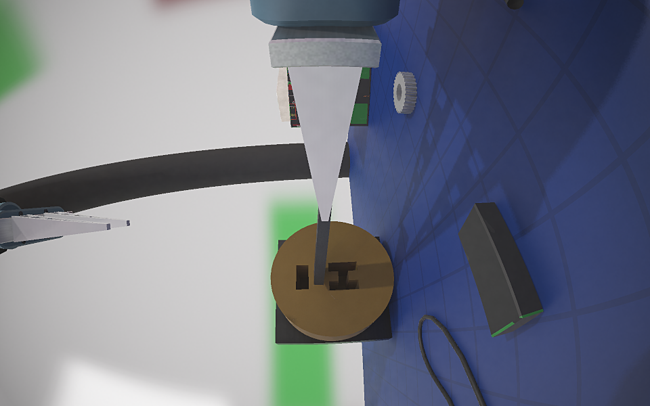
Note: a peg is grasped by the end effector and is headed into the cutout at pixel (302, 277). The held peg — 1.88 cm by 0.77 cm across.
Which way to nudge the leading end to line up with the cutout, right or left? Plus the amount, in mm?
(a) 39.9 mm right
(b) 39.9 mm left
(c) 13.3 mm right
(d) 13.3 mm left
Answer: d
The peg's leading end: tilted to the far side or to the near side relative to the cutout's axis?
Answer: near side
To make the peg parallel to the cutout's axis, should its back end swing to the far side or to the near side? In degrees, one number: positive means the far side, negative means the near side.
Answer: -21.9
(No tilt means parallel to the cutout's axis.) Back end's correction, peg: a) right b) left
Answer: b
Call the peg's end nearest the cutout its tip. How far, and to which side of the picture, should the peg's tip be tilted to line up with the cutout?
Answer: 7.7° to the right
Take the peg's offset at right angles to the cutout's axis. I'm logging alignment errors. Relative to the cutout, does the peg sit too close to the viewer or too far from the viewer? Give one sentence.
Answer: It sits too close to the viewer.
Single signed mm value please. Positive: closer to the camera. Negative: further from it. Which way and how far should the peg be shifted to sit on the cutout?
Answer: -2.9
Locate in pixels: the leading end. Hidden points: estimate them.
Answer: [318, 276]
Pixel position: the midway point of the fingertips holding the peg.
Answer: [324, 200]
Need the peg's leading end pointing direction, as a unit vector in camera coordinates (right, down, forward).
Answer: [-0.07, 0.84, 0.54]
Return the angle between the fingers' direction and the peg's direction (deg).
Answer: 23.2°
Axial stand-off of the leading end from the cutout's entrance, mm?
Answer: Unclear at this size: about 0 to 9 mm. A closer look would settle it.
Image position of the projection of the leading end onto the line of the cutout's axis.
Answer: [301, 275]
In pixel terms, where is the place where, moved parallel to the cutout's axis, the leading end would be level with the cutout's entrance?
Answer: [318, 278]
